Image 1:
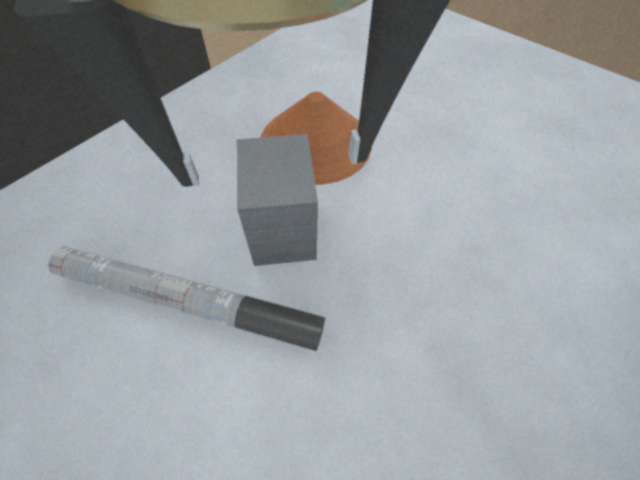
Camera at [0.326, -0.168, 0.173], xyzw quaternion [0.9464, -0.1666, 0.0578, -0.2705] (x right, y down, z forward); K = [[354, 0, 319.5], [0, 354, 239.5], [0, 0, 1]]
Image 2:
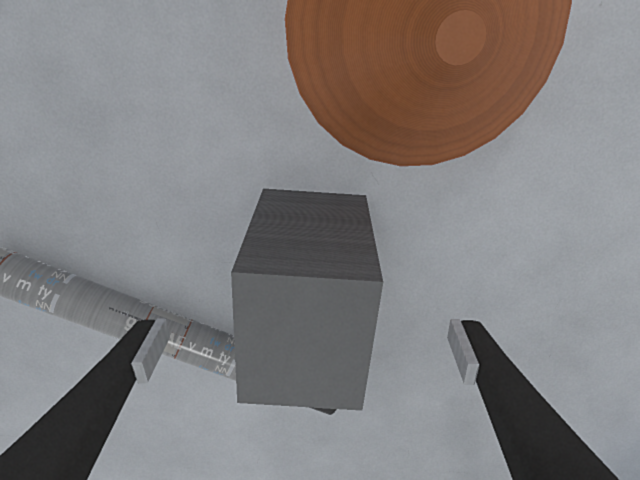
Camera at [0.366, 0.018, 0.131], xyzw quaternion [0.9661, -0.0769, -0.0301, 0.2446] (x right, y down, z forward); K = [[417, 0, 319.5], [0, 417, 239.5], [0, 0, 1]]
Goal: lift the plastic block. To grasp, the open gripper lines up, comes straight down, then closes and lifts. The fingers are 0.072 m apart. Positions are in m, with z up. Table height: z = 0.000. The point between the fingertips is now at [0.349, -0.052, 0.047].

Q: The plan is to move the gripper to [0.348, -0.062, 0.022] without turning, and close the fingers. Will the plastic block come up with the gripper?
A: Yes.

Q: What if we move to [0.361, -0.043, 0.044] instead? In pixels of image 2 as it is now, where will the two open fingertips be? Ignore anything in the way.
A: [206, 285] and [493, 285]

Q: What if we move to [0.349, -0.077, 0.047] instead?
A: [196, 394] and [448, 396]

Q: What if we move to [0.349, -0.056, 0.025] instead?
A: [197, 291] and [430, 291]

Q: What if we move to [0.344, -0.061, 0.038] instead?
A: [171, 333] and [420, 334]

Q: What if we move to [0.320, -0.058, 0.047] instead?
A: [73, 357] and [336, 358]
